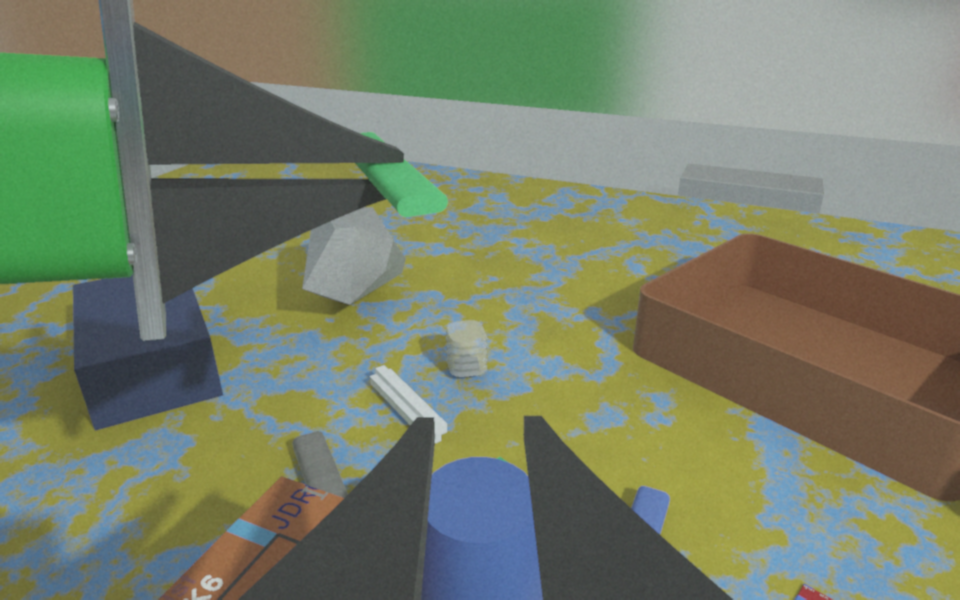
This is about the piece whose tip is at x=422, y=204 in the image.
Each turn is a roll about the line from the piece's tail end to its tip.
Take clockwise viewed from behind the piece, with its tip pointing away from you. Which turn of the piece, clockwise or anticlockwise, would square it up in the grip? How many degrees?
7 degrees anticlockwise

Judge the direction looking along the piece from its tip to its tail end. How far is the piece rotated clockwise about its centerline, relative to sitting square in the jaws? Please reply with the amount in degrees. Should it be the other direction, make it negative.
-7

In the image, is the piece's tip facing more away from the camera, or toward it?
toward
